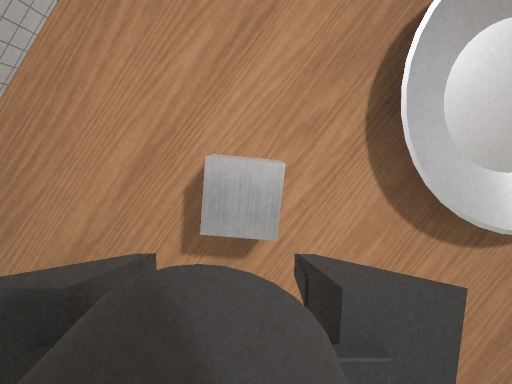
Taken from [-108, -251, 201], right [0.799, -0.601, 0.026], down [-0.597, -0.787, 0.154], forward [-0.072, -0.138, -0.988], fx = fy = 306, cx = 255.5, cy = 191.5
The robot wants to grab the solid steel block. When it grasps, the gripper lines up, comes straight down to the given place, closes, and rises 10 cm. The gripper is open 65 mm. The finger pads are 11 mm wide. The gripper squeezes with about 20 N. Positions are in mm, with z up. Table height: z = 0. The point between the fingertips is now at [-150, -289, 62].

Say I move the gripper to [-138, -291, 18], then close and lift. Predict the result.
It's held firmly, and lifts cleanly.

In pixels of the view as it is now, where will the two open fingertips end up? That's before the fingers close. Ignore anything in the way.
[194, 227] and [300, 227]

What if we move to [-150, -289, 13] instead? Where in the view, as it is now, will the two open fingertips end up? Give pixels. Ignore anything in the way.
[179, 233] and [282, 234]

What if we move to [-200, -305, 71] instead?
[88, 361] and [229, 360]

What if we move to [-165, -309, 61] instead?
[158, 311] and [292, 311]

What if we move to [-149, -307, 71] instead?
[179, 300] and [322, 300]

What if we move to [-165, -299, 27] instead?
[165, 269] and [274, 269]
